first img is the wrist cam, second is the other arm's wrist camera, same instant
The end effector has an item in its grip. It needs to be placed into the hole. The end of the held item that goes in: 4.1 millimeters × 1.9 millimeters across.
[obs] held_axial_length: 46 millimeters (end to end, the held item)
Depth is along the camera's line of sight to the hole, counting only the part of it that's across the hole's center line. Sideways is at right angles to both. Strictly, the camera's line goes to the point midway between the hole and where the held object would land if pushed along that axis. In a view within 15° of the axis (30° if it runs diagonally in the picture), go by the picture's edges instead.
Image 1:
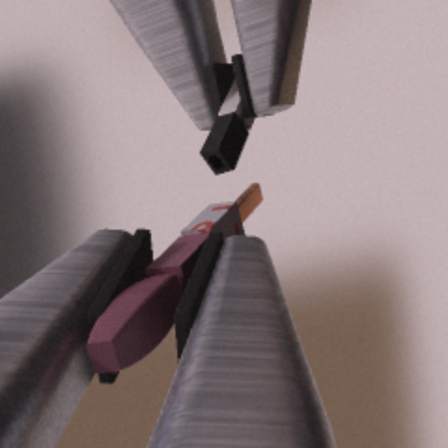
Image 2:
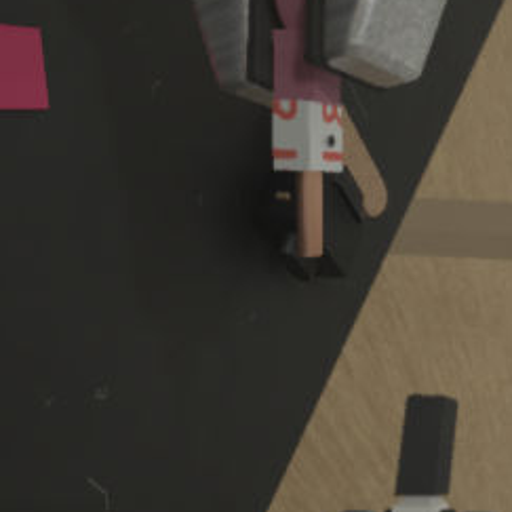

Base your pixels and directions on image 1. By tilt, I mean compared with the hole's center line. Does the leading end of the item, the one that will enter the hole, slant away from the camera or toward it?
away

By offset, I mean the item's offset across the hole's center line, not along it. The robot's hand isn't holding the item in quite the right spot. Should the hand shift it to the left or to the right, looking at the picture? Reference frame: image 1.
It should shift it to the left.

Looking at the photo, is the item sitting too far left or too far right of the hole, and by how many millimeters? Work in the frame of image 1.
Too far right, 10.1 mm

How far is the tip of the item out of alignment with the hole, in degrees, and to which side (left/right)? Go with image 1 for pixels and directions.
15 degrees, right

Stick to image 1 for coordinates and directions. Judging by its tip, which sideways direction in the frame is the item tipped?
Right

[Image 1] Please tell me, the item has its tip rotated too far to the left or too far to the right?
Too far to the right.

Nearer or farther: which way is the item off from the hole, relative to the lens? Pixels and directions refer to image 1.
Nearer

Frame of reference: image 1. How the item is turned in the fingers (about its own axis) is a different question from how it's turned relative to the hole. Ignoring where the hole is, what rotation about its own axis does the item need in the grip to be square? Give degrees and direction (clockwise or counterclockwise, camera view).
16° clockwise

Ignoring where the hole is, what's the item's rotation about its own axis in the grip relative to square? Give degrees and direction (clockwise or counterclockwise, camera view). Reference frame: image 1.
16° counterclockwise

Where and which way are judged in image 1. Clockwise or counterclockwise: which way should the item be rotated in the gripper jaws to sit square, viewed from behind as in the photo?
Clockwise
